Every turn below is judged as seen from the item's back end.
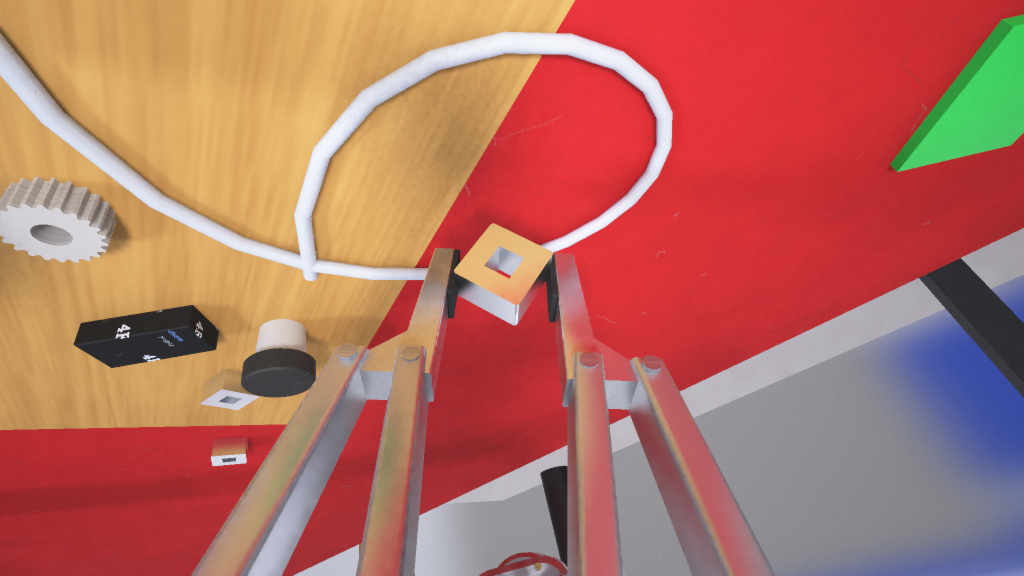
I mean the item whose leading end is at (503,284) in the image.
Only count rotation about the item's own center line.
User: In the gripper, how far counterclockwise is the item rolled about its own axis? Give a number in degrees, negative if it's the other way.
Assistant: -29
